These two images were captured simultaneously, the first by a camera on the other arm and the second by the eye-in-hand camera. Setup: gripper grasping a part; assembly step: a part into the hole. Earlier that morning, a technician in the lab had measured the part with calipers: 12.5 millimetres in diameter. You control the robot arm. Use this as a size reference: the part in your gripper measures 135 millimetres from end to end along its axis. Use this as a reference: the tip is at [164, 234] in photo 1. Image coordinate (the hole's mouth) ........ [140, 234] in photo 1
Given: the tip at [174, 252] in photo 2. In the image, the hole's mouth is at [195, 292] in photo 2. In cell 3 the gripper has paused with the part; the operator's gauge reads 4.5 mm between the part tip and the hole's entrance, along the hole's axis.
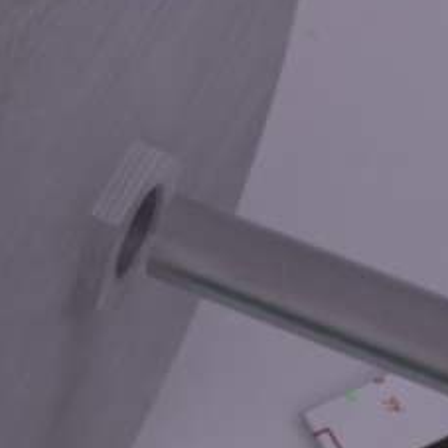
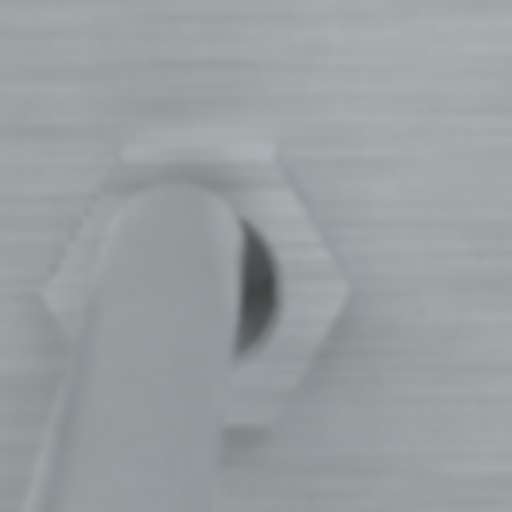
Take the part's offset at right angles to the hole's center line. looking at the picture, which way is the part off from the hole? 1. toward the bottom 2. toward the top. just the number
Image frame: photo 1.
2
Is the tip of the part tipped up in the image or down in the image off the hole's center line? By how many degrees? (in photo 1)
2 degrees down
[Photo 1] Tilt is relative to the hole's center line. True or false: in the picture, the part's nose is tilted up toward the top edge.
False
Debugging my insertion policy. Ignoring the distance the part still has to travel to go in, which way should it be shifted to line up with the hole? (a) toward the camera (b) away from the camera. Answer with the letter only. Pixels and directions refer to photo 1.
b
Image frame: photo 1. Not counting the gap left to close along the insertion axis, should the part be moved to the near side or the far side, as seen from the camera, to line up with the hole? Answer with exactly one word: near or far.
far
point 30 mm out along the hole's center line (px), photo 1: [334, 317]
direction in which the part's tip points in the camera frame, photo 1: [-0.91, -0.35, 0.23]
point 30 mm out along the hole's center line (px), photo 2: [158, 438]
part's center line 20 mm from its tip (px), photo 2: [155, 342]
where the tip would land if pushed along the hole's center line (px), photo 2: [180, 235]
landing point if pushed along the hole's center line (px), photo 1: [135, 222]
